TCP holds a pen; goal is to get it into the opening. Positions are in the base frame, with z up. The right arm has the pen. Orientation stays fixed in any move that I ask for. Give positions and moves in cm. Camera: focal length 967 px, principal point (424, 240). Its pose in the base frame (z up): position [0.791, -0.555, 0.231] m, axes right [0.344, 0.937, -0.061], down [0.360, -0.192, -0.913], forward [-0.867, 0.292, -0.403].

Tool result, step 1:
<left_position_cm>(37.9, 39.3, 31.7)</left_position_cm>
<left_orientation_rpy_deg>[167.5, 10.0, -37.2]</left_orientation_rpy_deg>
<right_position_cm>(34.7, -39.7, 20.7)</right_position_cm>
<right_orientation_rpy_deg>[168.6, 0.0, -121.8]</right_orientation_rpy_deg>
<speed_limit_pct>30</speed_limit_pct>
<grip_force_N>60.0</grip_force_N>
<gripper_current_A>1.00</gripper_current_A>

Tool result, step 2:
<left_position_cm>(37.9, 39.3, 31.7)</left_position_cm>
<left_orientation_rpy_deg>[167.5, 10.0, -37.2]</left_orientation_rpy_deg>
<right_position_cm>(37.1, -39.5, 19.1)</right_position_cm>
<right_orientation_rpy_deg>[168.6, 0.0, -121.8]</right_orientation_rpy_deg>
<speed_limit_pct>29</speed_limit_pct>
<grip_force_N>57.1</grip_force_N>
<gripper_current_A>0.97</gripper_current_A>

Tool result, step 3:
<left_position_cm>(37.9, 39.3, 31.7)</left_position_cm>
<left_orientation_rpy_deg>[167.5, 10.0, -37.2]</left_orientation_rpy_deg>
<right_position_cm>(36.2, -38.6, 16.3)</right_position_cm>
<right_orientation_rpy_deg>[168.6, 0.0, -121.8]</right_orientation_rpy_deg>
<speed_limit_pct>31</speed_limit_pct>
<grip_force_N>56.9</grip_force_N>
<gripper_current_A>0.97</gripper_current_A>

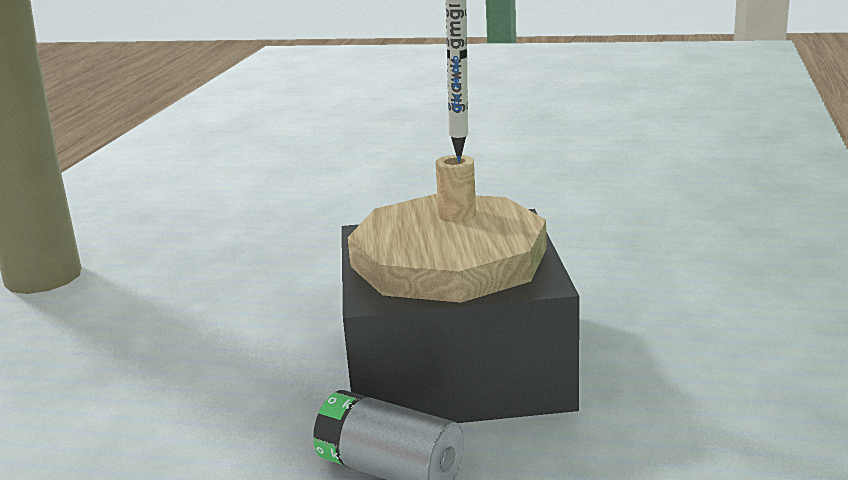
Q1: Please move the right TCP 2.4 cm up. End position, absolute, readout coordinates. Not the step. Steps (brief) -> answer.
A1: Now at (36.2, -38.6, 16.3)
Move by (0.0, 0.0, 2.4)
x: 36.2 + 0.0 = 36.2
y: -38.6 + 0.0 = -38.6
z: 16.3 + 2.4 = 18.7
=> (36.2, -38.6, 18.7)
